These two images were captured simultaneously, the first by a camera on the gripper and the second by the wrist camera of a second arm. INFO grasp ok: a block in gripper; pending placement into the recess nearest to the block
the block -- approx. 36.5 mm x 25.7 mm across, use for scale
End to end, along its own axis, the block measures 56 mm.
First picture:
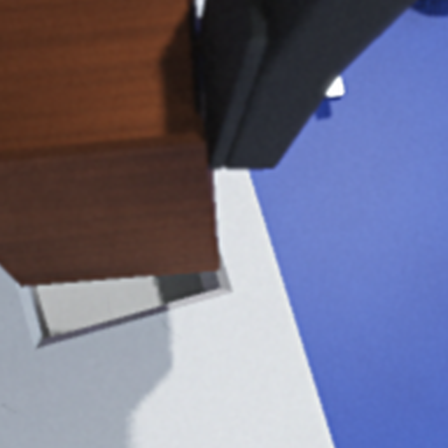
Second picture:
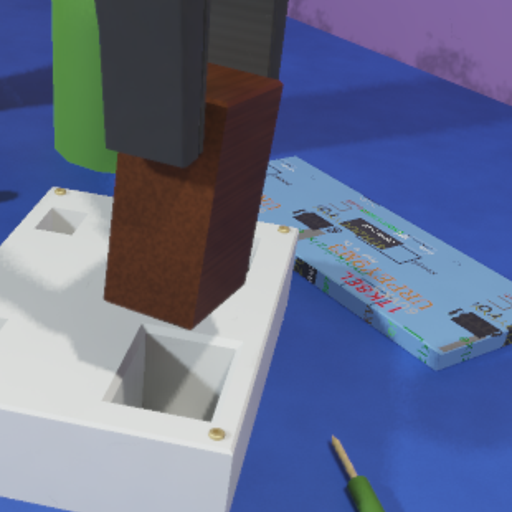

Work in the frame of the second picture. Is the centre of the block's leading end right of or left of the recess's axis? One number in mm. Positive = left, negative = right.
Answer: 1.7
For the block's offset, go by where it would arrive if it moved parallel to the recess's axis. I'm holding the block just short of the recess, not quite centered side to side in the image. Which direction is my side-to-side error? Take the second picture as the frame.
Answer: Leftward.
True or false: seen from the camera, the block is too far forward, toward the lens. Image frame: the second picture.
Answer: True
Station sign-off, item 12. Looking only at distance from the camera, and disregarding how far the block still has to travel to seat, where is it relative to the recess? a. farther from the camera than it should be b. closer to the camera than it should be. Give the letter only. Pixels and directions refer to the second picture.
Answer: b
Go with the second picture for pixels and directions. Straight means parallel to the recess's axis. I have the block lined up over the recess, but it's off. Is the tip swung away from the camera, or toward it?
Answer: Toward the camera.
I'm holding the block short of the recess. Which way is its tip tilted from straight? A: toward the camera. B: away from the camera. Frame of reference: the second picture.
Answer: A
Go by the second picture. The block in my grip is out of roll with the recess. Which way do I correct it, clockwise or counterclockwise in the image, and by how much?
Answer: Counterclockwise, by 12.9°.
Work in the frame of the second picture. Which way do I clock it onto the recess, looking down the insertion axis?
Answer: Counterclockwise
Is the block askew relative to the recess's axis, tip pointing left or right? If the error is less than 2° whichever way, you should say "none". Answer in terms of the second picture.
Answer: left
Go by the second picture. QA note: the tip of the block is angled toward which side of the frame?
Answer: Left
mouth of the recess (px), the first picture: (113, 247)
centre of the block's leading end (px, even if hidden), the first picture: (116, 212)
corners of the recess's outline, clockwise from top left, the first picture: (4, 209), (183, 160), (221, 286), (41, 337)
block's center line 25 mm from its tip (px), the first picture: (92, 156)
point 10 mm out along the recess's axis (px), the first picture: (110, 233)
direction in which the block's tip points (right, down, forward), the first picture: [0.09, 0.10, 0.99]
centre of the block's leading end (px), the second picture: (176, 294)
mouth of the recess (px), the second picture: (176, 369)
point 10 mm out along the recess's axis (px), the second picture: (179, 340)
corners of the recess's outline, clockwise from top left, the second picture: (146, 327), (236, 343), (211, 418), (110, 398)
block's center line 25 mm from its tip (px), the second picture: (190, 205)
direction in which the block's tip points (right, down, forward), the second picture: [-0.15, 0.82, 0.55]
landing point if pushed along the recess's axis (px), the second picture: (171, 371)
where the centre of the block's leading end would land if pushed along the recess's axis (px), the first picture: (122, 251)
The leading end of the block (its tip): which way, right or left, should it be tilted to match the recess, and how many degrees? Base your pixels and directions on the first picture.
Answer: Left, 5.9°
